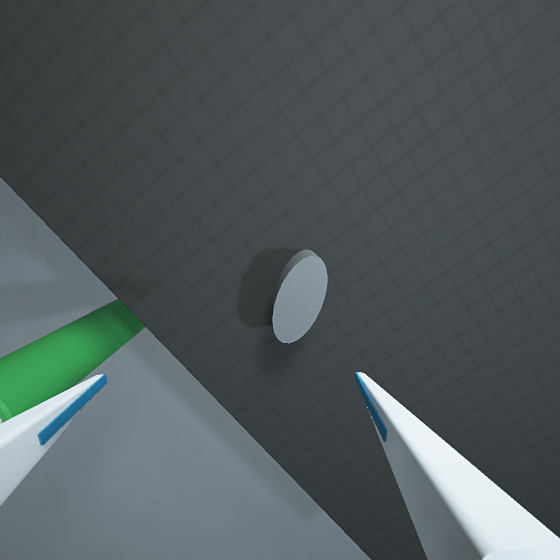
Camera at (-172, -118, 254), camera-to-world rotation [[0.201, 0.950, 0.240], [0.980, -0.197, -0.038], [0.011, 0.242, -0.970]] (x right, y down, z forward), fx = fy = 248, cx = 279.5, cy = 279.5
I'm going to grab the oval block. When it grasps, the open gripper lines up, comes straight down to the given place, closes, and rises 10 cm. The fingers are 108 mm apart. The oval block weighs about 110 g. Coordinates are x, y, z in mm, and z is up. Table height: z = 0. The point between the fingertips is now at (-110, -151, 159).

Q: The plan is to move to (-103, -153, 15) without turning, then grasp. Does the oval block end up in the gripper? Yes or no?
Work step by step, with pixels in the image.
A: Open fingertips: (203, 295) and (310, 294)
Their height above the table: 15 mm
Way in: a finger hits the oval block at (314, 306).
Answer: No

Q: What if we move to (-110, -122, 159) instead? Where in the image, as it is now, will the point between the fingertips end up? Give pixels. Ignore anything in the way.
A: (296, 364)

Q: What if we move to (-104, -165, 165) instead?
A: (200, 403)

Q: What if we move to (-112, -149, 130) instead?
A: (243, 339)

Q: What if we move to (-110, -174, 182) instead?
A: (157, 428)
